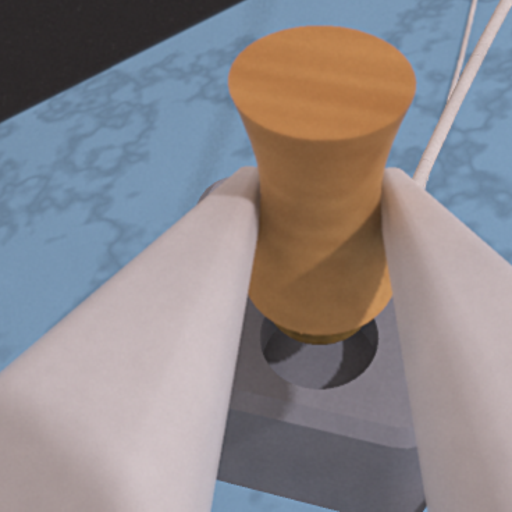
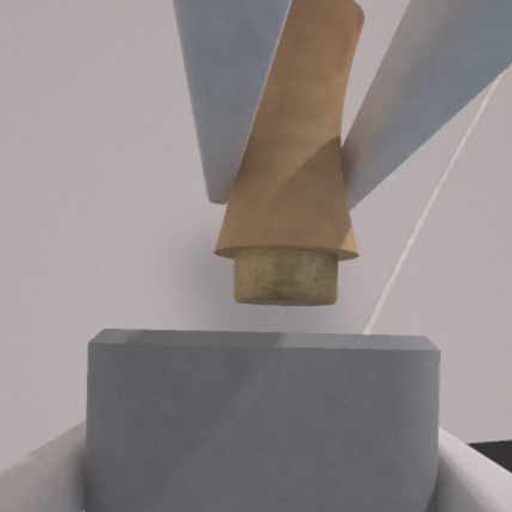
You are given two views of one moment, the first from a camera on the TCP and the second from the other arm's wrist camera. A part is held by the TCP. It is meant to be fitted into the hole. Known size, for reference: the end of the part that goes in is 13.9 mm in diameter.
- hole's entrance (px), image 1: (319, 334)
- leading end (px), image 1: (319, 301)
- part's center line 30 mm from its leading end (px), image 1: (321, 134)
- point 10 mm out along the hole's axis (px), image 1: (319, 288)
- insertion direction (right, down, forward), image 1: [-0.01, 0.78, 0.63]
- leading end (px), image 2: (285, 303)
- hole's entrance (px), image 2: (289, 334)
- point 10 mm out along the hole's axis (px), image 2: (291, 257)
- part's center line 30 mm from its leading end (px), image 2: (290, 79)
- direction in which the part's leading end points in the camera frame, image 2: [-0.02, 1.00, 0.00]
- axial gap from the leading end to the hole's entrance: 0.4 cm
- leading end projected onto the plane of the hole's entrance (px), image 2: (284, 334)
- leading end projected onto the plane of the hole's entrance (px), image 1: (319, 320)
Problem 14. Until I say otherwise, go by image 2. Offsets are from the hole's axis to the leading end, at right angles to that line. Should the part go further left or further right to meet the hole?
right
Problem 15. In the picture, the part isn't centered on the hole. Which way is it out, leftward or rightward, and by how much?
Leftward, 1 mm
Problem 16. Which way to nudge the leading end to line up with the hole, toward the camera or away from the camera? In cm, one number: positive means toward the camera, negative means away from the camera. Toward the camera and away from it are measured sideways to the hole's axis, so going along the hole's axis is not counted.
0.2
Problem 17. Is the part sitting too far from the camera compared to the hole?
Yes
